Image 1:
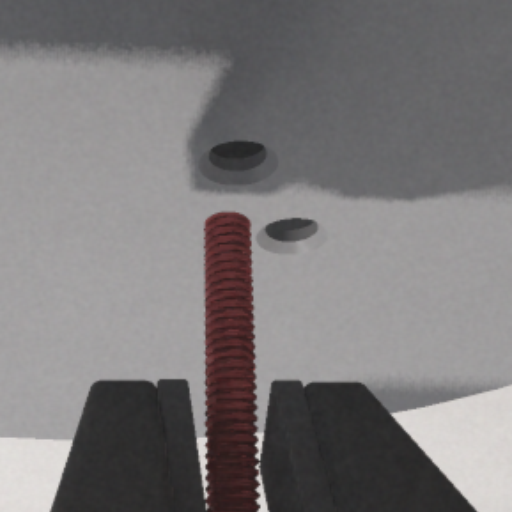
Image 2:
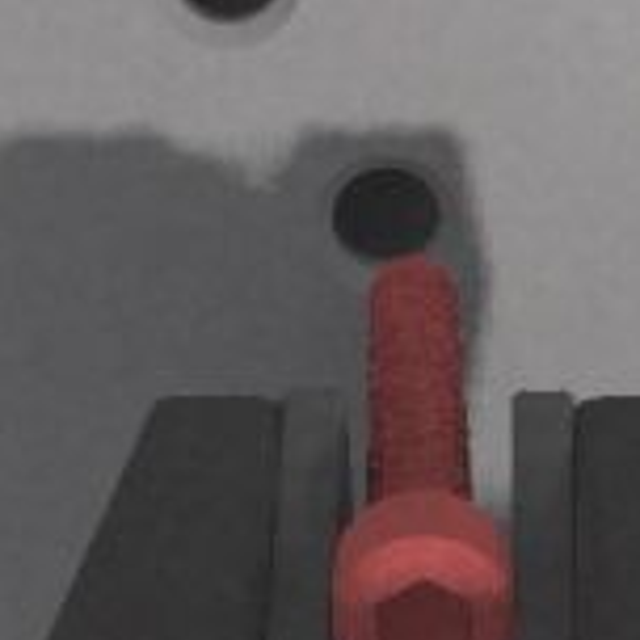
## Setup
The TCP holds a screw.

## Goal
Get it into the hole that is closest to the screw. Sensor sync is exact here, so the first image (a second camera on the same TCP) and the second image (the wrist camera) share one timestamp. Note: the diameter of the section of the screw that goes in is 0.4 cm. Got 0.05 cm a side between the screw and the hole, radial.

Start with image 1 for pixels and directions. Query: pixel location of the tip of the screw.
[227, 222]
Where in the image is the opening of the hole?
[238, 163]
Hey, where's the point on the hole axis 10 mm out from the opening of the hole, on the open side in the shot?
[244, 265]
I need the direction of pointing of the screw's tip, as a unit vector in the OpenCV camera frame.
[0.03, -0.84, 0.54]
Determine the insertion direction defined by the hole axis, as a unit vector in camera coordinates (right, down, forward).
[0.00, -0.84, 0.54]
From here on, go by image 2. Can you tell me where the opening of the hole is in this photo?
[386, 226]
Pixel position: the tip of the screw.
[413, 296]
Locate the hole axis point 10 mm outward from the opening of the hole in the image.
[380, 310]
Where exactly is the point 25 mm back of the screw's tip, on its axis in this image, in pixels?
[422, 571]
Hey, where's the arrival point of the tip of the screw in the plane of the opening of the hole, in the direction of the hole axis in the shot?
[415, 242]
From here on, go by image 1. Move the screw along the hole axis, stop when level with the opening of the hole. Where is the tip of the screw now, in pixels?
[224, 157]
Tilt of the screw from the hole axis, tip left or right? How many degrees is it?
right, 1.4°
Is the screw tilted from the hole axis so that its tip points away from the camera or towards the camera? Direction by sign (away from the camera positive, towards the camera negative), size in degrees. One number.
0.4
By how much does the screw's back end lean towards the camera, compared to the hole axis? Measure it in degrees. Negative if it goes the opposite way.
0.4
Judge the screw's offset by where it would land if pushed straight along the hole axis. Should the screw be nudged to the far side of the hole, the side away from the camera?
Yes
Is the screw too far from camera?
No
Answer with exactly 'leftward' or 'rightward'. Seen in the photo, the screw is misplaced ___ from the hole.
leftward
